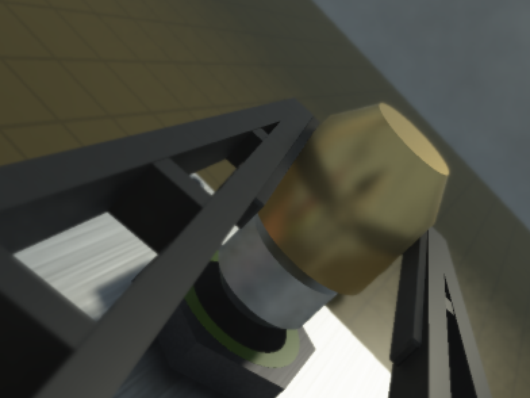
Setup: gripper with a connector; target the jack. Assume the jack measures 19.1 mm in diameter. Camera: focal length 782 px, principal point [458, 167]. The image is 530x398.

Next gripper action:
It's lined up and straight, so push it straight in.
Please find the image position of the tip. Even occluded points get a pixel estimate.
[252, 295]
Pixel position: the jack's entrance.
[241, 305]
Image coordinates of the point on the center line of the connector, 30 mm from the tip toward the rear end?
[381, 170]
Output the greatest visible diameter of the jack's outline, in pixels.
118 px
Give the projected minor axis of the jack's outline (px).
58 px
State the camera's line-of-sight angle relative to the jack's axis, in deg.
62 deg
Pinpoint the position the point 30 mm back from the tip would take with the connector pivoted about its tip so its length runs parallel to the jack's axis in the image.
[381, 170]
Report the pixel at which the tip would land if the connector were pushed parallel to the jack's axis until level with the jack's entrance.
[241, 306]
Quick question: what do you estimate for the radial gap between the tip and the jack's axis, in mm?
0.1 mm
